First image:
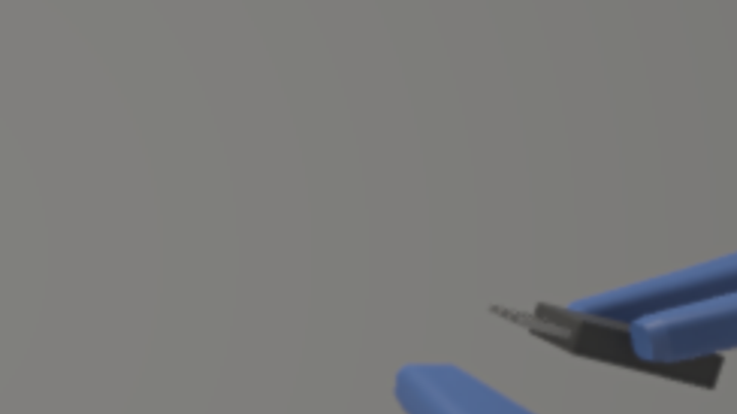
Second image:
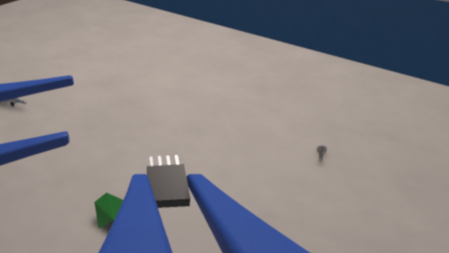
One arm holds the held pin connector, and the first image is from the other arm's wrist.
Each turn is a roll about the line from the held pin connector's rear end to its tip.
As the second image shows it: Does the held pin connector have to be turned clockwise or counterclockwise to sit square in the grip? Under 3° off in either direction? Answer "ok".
clockwise
